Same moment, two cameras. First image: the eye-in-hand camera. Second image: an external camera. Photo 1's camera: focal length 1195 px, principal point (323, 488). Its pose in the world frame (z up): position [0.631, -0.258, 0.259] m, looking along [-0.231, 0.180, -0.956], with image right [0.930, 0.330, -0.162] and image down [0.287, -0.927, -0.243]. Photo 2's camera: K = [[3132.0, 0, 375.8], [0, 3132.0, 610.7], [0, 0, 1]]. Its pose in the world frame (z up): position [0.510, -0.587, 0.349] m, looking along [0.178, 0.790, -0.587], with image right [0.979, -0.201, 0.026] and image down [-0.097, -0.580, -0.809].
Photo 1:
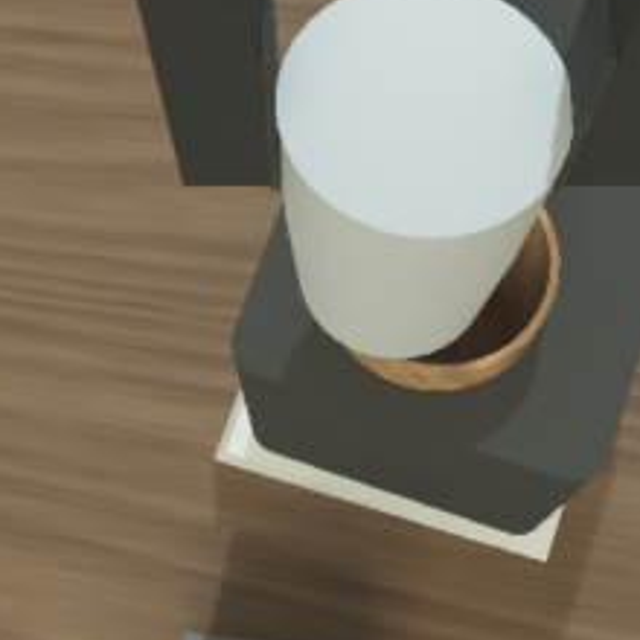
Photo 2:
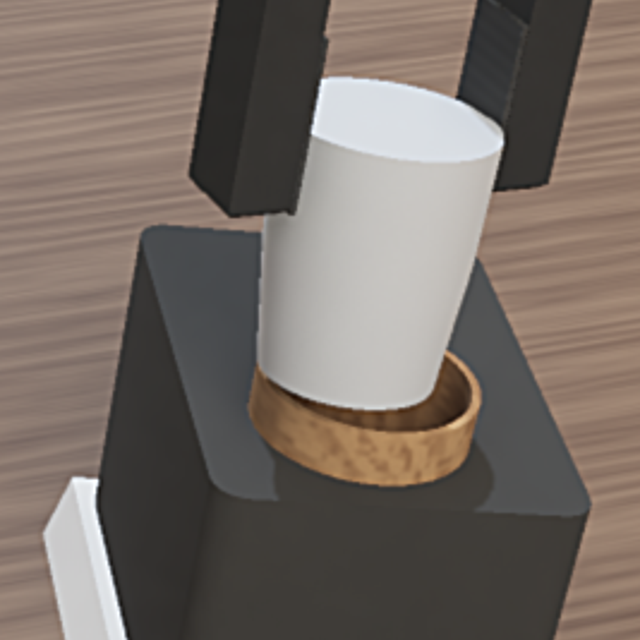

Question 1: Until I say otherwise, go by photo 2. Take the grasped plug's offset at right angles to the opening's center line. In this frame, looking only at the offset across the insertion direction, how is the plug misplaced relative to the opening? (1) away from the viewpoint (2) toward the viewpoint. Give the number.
2
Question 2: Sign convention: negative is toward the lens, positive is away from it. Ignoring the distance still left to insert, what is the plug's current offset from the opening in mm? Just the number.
-7
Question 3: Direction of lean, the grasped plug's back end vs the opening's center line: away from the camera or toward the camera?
Away
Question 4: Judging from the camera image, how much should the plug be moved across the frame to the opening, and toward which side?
4 mm toward the right
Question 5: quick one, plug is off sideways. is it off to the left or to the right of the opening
to the left
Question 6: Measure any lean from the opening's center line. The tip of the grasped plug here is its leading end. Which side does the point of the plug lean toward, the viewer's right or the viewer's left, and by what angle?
The viewer's right, 2°
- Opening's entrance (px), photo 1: (440, 259)
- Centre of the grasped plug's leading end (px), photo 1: (393, 271)
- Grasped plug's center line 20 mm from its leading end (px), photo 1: (407, 198)
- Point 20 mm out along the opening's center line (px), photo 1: (455, 201)
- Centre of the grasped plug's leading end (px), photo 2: (345, 370)
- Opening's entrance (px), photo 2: (369, 376)
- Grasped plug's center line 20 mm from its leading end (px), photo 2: (367, 247)
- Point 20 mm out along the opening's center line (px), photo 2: (395, 261)
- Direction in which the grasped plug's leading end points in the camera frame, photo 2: [-0.17, 0.87, 0.46]
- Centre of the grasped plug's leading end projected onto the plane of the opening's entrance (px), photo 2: (340, 392)
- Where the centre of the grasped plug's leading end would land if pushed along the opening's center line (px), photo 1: (391, 281)
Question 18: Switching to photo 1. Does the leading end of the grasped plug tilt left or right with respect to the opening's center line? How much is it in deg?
Left, 1°
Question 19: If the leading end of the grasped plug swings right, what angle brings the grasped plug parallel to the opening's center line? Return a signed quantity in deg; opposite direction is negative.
+1
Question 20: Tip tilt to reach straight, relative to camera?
6° away from the camera.
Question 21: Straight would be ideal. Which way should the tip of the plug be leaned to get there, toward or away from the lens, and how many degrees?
Away from the lens, 6°
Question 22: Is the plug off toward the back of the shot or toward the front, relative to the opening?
Toward the front
